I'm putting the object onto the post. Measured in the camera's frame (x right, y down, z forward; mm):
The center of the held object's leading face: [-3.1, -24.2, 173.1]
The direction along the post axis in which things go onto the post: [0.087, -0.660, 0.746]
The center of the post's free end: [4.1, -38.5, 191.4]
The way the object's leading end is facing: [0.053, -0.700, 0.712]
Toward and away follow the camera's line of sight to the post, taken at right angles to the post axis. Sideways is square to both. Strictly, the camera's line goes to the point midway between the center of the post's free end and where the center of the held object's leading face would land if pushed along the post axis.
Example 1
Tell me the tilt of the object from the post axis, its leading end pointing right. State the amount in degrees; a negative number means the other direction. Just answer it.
-2

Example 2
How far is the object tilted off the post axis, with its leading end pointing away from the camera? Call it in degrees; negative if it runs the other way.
-3

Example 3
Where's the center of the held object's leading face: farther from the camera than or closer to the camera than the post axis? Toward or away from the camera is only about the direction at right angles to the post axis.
closer

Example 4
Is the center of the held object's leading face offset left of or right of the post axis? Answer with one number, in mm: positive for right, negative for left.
-5.4
